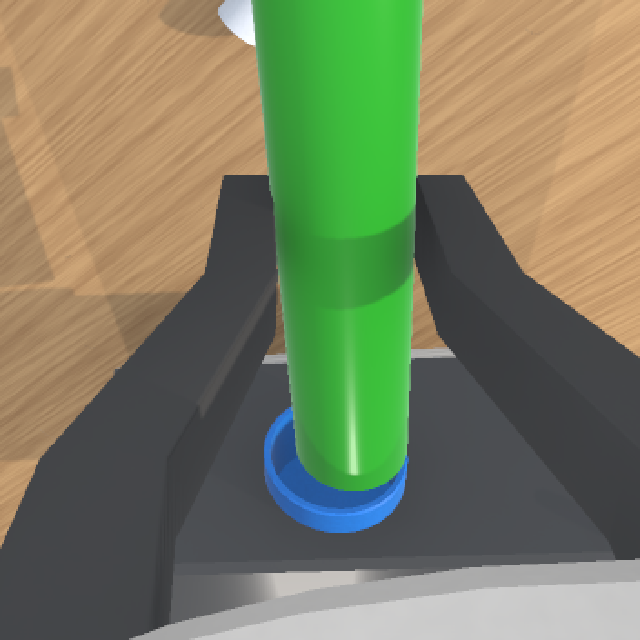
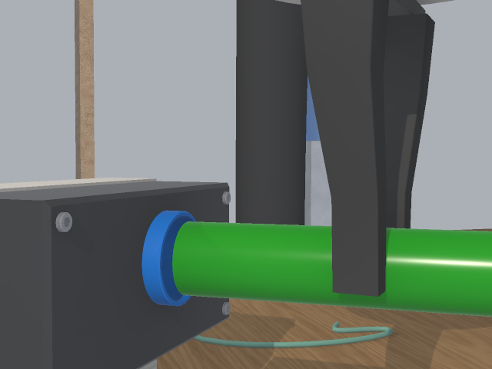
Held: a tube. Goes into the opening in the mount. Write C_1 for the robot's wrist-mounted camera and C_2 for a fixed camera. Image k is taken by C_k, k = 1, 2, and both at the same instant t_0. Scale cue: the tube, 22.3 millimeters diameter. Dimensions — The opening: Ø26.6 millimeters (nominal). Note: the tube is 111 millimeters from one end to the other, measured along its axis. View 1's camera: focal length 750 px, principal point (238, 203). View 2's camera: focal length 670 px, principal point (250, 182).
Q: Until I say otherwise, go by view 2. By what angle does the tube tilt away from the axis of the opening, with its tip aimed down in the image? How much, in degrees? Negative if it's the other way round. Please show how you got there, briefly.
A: Tip at (187, 258)
50 mm back along its center line: (352, 266)
If it were straight, that would be at (350, 269)
The difference has a component of 2.7 px up in the image
At about 3.63 px/mm, that's 2.7 / 3.63 = 0.7 mm
Its rear end leans asin(0.7 / 50) = 1° that way, so its tip points down in the image
=> 1
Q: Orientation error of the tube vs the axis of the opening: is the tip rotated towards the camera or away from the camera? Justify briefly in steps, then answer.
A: Tip at (187, 258)
50 mm back along its center line: (352, 266)
If it were straight, that would be at (350, 269)
The difference has a component of 2.3 px away from the camera
At about 0.81 px/mm, that's 2.3 / 0.81 = 2.8 mm
Its rear end leans asin(2.8 / 50) = 3° that way, so its tip points towards the camera
=> Towards
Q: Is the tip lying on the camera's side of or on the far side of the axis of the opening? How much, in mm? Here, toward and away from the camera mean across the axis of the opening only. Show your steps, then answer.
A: View 2: tip at (187, 258), opening at (182, 258)
View 1: tip at (351, 442), opening at (335, 450)
Let g be the gap along the axis, d the offset away from view 2's camera, and s the offset downward in view 2
s ≈ -0.2 mm
In view 2 it looks 1.6 mm out along the axis: 0.89 g + 0.45 d = 1.6
In view 1 it looks 3.1 mm across the axis (right is positive): -1.0 d + 0.04 s = 3.1
Solving: g = 3.4 mm, d = -3.1 mm
=> Camera's side, 3.1 mm
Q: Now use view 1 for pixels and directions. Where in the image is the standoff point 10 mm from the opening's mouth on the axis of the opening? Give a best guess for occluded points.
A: (336, 418)
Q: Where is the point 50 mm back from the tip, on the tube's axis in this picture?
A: (344, 248)
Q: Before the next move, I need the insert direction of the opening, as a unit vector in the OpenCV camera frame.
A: [0.05, 0.82, 0.57]
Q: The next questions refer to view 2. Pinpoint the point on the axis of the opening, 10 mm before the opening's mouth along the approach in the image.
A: (212, 260)
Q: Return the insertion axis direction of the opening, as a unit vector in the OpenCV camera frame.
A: [-0.93, -0.02, 0.37]
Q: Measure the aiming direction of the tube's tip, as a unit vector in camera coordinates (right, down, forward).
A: [-0.95, -0.01, 0.31]
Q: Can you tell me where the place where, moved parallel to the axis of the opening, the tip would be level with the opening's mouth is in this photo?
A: (178, 257)
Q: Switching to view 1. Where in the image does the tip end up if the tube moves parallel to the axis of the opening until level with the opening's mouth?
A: (350, 452)
